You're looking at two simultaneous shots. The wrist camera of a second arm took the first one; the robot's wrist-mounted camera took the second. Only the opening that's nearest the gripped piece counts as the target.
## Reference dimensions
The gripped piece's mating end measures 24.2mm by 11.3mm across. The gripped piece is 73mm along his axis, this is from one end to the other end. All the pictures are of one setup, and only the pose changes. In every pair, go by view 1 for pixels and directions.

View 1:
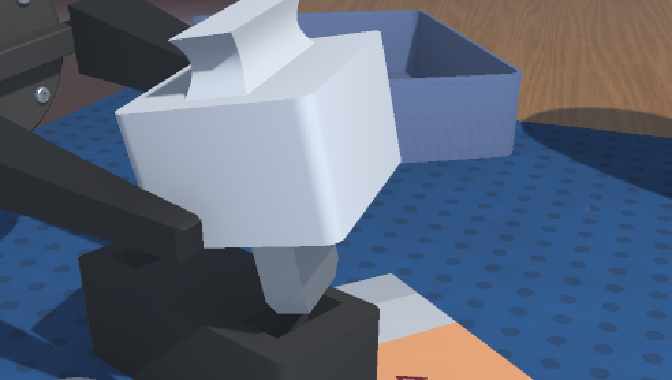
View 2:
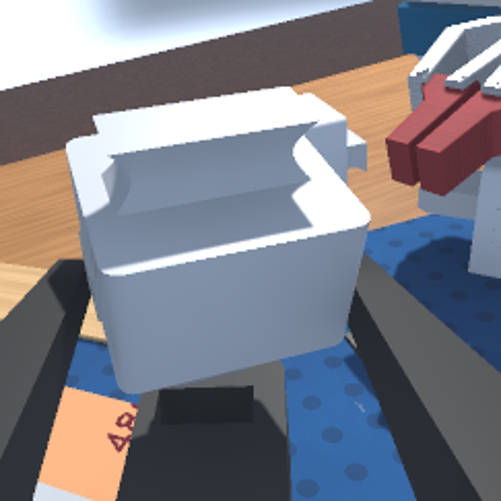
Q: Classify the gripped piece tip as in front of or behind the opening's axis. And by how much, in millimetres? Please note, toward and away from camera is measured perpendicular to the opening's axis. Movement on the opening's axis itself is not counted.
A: 5.2 mm in front
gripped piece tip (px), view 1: (307, 294)
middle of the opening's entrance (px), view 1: (293, 311)
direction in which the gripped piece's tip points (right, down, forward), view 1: [0.19, 0.84, 0.50]

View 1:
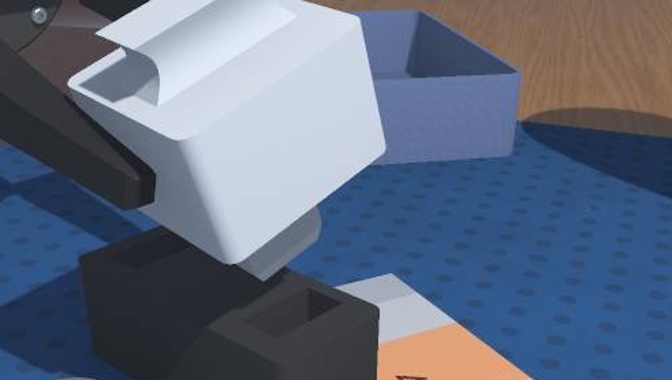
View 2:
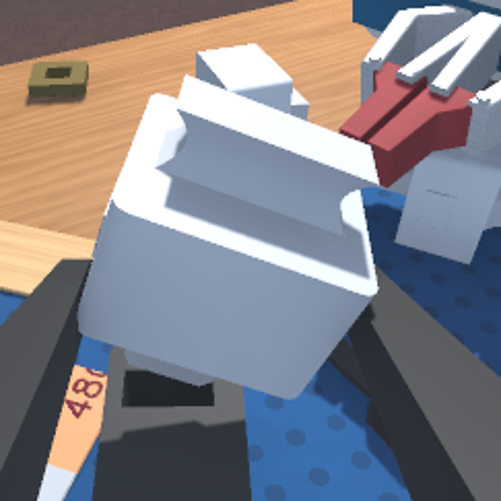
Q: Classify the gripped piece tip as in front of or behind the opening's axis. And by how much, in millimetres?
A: 2.7 mm behind
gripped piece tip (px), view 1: (280, 254)
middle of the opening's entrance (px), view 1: (293, 311)
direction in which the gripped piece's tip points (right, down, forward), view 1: [0.21, 0.68, 0.70]

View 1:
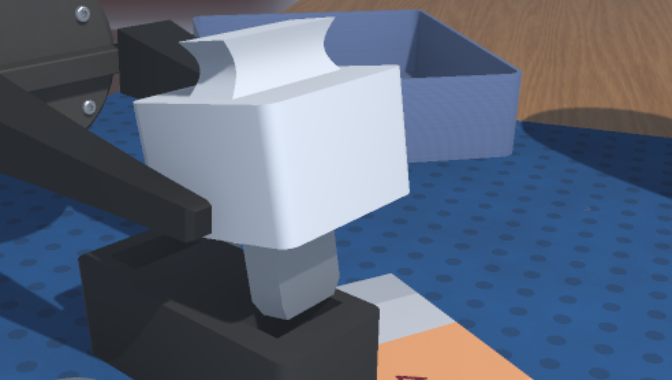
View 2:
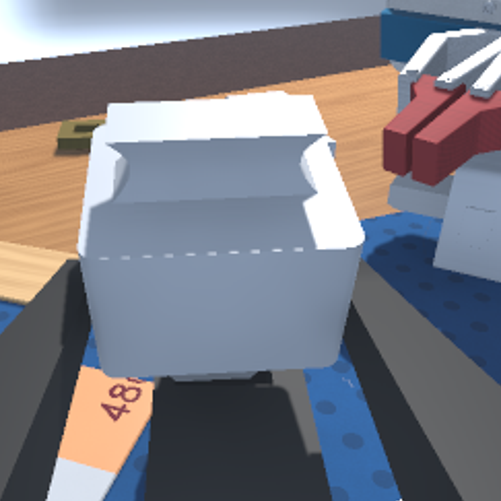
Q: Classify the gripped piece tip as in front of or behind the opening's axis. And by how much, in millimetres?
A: 2.3 mm behind
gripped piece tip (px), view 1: (299, 304)
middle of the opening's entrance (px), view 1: (293, 311)
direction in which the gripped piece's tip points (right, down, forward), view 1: [0.11, 0.91, 0.40]

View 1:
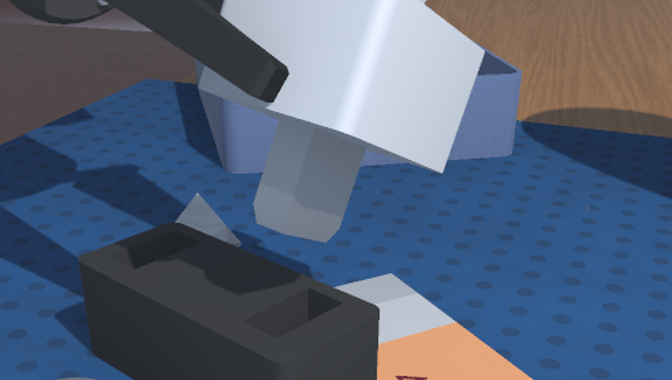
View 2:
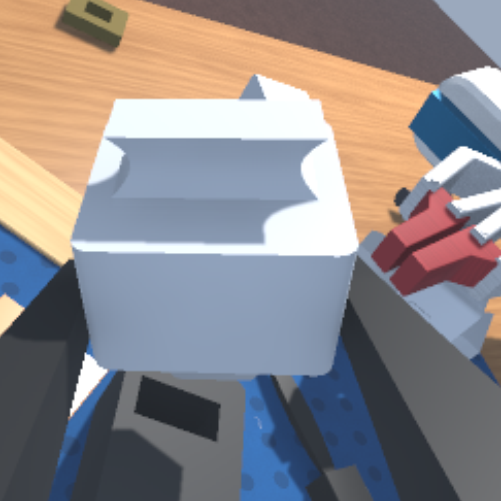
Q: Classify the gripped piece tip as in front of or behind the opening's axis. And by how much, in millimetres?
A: 0.2 mm behind
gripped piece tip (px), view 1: (292, 233)
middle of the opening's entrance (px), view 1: (293, 311)
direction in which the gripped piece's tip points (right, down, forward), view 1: [-0.32, 0.93, 0.18]

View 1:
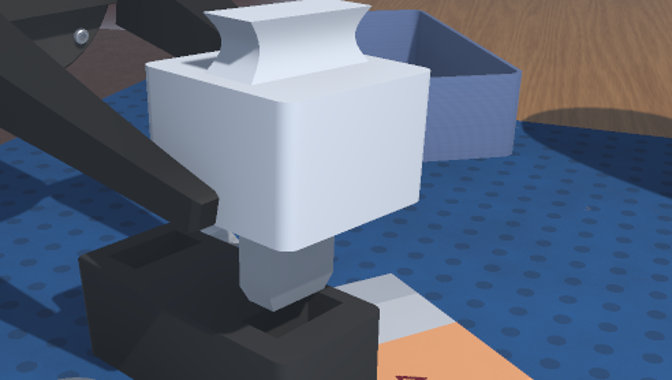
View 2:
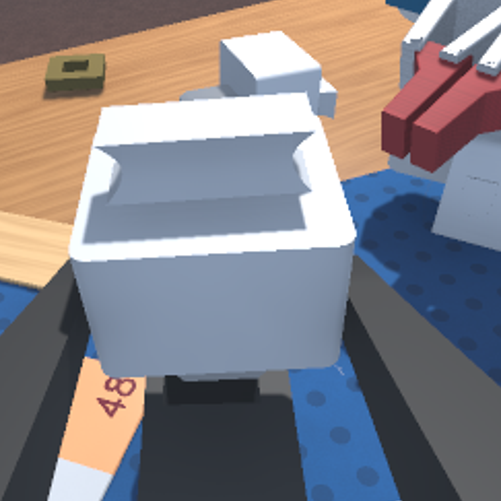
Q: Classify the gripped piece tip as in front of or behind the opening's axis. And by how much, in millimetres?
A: 2.5 mm in front
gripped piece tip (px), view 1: (287, 294)
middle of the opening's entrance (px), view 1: (293, 311)
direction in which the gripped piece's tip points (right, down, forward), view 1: [-0.04, 0.87, 0.48]

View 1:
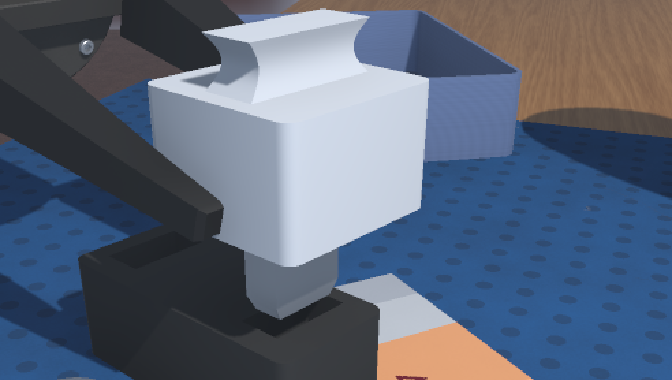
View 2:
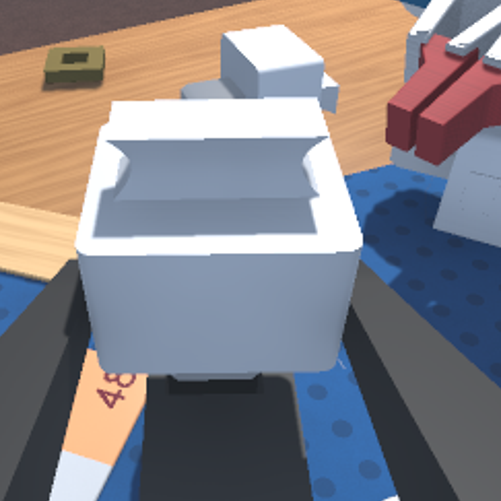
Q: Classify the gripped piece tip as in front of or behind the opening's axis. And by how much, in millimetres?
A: 0.0 mm
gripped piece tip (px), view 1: (293, 301)
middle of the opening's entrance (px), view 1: (293, 311)
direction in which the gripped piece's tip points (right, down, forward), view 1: [-0.01, 0.86, 0.51]
